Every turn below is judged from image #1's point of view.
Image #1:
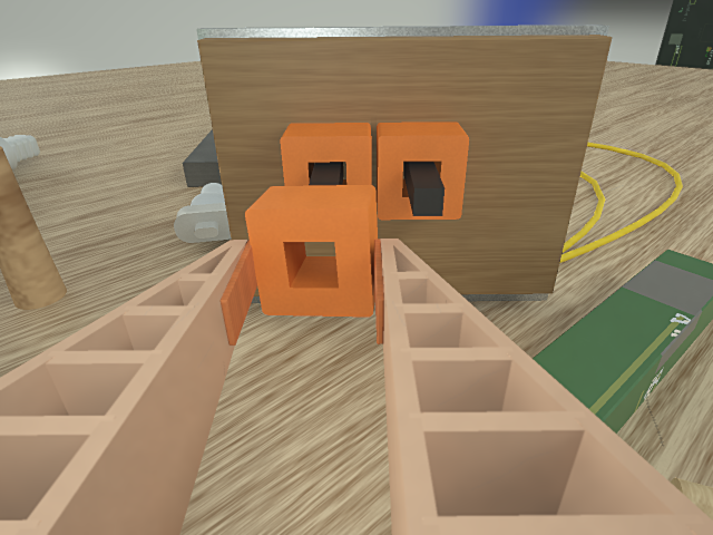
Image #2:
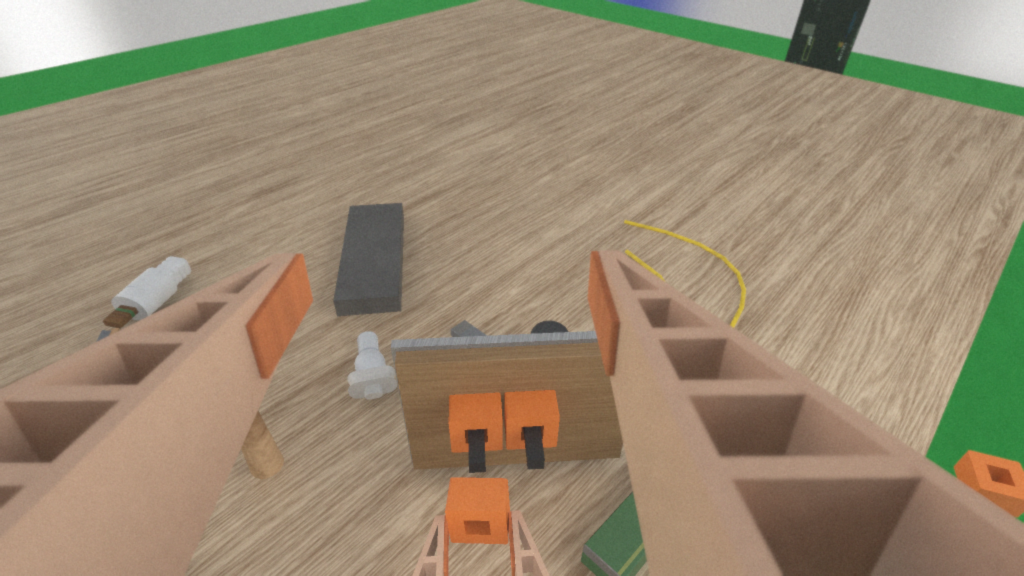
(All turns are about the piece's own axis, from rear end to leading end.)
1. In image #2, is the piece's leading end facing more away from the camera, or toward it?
Away
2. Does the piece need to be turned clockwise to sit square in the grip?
Yes
